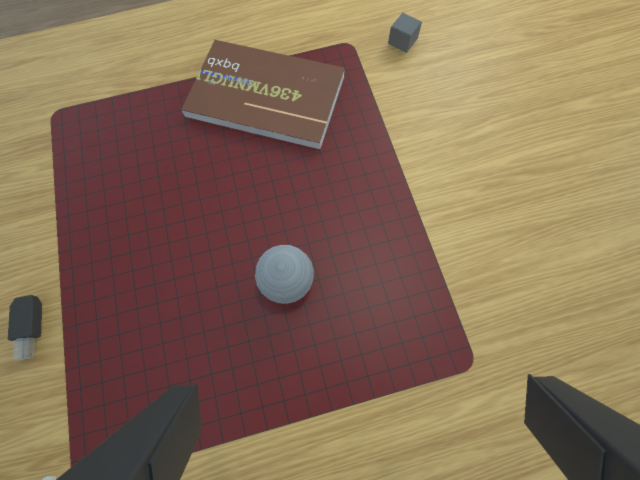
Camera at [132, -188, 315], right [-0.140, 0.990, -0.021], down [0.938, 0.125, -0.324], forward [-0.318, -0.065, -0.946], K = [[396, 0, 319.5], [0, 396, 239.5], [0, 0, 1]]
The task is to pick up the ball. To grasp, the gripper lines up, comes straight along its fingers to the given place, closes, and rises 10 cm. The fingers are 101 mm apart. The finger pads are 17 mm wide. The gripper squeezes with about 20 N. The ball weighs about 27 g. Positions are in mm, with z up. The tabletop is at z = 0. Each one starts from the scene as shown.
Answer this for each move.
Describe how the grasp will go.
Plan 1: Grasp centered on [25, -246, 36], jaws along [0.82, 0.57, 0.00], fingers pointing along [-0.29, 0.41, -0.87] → A finger hits the ball on the way in.
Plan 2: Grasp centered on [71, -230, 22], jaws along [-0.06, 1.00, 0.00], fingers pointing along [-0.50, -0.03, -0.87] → It's held firmly, and lifts cleanly.
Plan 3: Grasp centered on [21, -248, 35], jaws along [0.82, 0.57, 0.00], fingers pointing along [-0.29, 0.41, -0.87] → A finger hits the ball on the way in.
